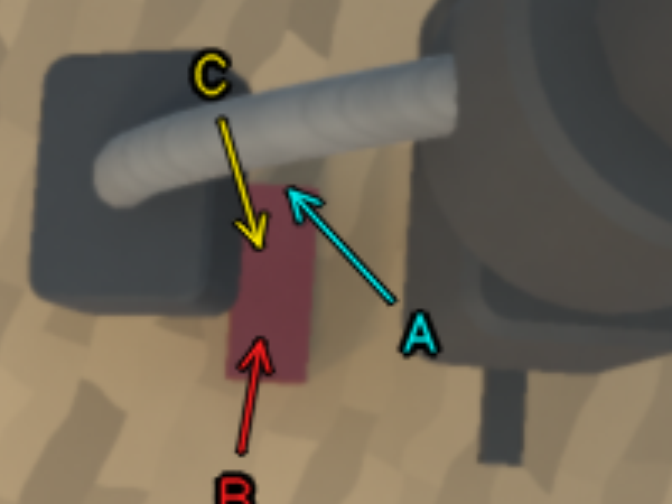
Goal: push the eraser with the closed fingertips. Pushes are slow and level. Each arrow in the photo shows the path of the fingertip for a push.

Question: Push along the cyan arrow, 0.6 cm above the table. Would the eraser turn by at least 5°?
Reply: Yes
